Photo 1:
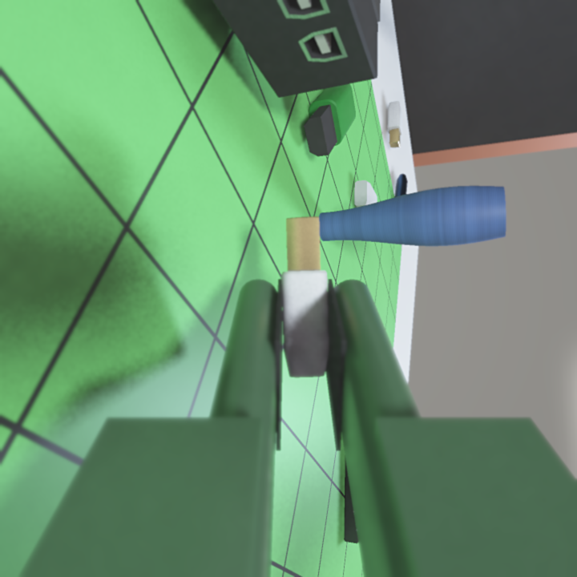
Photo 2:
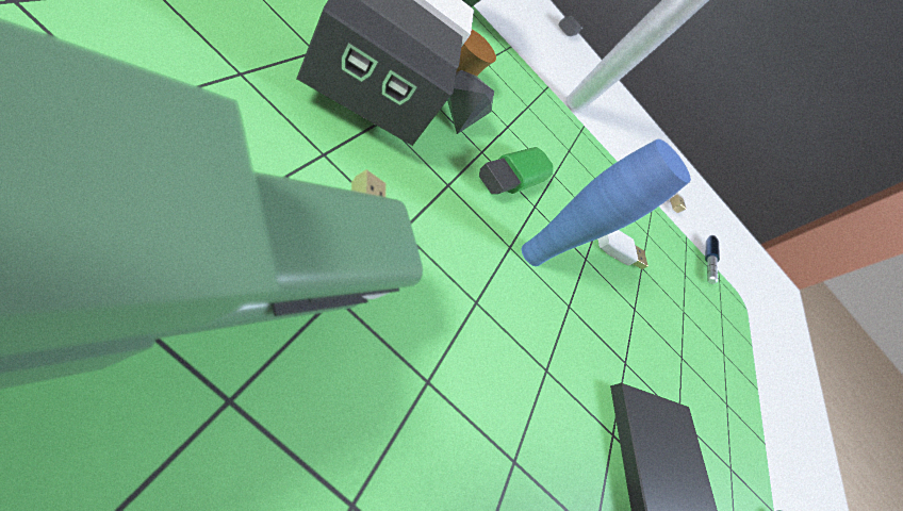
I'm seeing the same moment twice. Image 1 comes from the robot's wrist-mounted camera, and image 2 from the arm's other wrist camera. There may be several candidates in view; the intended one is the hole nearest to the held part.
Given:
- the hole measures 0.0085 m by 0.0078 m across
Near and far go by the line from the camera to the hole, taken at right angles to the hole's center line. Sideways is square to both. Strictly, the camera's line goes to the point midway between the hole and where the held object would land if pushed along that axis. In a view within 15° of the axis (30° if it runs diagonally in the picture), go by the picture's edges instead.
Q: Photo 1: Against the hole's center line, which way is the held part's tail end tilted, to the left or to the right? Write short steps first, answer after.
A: Tip at [301, 219]
30 mm back along its center line: [305, 350]
If it were straight, that would be at [296, 351]
The difference has a component of 9.0 px to the right
At about 4.49 px/mm, that's 9.0 / 4.49 = 2.0 mm
Its tail end leans asin(2.0 / 30) = 4° that way, so its tip points to the left
=> right

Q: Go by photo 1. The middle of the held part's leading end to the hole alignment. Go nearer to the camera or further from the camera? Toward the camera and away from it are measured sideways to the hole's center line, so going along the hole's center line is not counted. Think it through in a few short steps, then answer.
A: Photo 1: tip at [301, 219], hole at [322, 47]
Photo 2: tip at [367, 181], hole at [397, 89]
Let g be the gap along the axis, d the offset away from photo 1's camera, and s the offset to the right in photo 1
s ≈ -3.3 mm
In photo 1 it looks 35.1 mm out along the axis: 0.78 g + 0.62 d + 0.01 s = 35.1
In photo 2 it looks -0.8 mm across the axis (right is positive): 0.84 d + 0.55 s = -0.8
Solving: g = 44.1 mm, d = 1.2 mm
=> nearer

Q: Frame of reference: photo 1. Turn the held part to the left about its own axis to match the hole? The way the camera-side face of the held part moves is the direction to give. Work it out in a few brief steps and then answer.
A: Across its tip, its midline runs from [285, 219] to [317, 218]
Matched to the hole, that would run from [287, 220] to [317, 217]
So it's rolled about 22° to the right
=> yes

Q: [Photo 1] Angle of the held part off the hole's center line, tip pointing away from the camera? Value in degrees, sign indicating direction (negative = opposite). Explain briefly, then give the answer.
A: If it were straight, the held part would be seen about 70° from end-on
It's seen about 82° from end-on
Its tail end leans 82 - 70 = 12° further from the camera, so its tip points nearer to the camera
=> -12
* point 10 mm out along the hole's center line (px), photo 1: [321, 83]
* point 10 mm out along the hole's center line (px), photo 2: [392, 105]
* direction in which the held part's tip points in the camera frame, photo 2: [-0.10, -0.87, 0.48]
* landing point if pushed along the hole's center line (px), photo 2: [392, 96]
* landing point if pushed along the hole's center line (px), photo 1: [309, 50]

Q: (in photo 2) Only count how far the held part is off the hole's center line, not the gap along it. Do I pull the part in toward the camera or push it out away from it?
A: Pull it in toward the camera, 3.4 mm.

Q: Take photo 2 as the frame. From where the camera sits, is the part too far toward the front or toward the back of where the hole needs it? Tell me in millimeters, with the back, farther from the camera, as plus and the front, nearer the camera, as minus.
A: +3.4 mm
